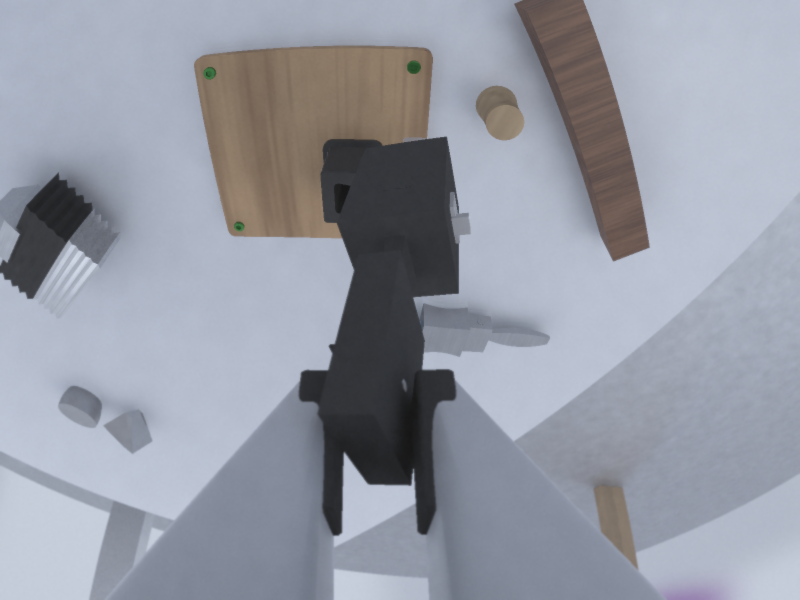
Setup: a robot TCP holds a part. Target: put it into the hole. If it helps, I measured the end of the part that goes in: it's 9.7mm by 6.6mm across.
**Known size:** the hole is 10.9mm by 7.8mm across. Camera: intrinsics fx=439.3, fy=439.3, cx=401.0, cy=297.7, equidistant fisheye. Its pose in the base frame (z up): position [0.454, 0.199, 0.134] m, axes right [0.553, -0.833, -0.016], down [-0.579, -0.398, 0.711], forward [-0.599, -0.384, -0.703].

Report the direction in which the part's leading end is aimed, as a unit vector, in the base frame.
[0.04, -0.07, -1.00]

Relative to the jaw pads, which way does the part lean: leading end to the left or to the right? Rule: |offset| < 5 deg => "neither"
right

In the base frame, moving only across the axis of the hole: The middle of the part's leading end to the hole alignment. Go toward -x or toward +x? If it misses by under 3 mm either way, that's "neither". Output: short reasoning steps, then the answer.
Move to the right ≈ -18.8 mm, along [0.45, -0.89, 0.00]
Move away from the viewer ≈ 19.1 mm, along [-0.89, -0.45, 0.00]
x: -18.8 × 0.45 + 19.1 × -0.89 = -25.5 mm
Final answer: -x

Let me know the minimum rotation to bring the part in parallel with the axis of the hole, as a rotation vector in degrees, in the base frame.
[4, 2, 0]

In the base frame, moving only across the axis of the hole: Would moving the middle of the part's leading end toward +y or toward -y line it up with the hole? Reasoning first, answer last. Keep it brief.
Move to the right ≈ -18.8 mm, along [0.45, -0.89, 0.00]
Move away from the viewer ≈ 19.1 mm, along [-0.89, -0.45, 0.00]
y: -18.8 × -0.89 + 19.1 × -0.45 = 8.1 mm
Final answer: +y

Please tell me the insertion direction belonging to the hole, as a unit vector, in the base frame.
[0.00, 0.00, -1.00]

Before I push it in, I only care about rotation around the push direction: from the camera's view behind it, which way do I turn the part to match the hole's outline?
Clockwise

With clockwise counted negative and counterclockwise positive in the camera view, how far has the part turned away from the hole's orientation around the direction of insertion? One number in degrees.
+14°

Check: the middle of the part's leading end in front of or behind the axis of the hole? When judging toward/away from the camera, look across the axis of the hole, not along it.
in front

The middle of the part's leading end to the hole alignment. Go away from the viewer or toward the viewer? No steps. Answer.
away

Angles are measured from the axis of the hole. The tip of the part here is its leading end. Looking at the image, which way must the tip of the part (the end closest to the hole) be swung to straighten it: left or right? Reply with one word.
left

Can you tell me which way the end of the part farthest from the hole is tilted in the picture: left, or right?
Left

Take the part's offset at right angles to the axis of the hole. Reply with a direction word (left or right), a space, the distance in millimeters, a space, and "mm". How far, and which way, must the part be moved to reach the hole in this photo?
left 18.8 mm
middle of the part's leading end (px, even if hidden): (418, 151)
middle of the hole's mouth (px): (347, 199)
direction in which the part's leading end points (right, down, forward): [0.10, -0.70, 0.70]
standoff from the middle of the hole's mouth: 1.1 mm
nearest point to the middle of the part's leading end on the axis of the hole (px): (346, 201)
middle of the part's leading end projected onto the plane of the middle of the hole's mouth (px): (418, 149)
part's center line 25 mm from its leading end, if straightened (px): (419, 198)
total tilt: 5 deg
